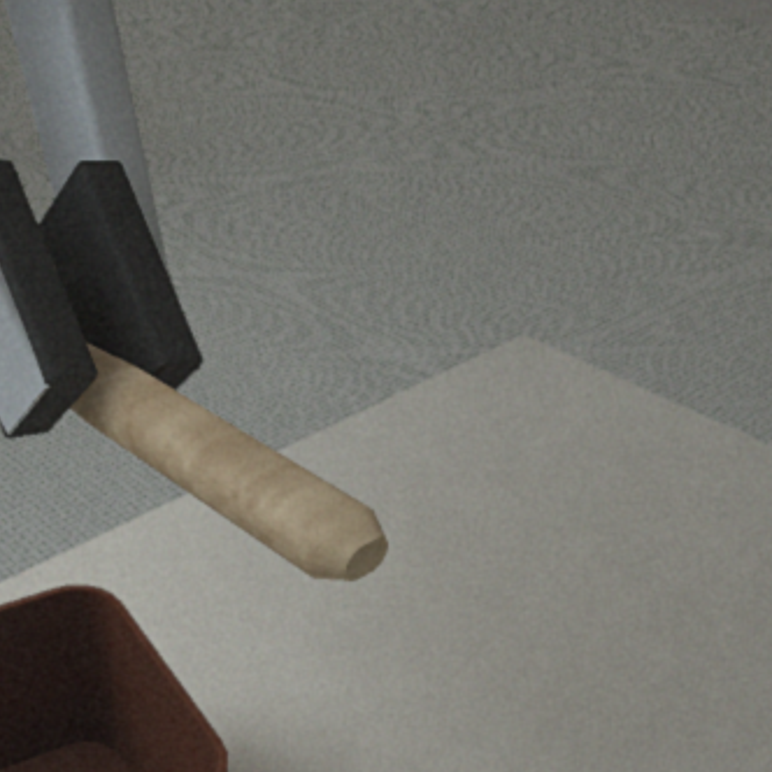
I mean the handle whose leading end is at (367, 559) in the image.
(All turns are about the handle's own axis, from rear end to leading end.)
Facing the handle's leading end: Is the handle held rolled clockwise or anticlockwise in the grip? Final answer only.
anticlockwise
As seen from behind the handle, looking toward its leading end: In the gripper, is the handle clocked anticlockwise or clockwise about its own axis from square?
clockwise
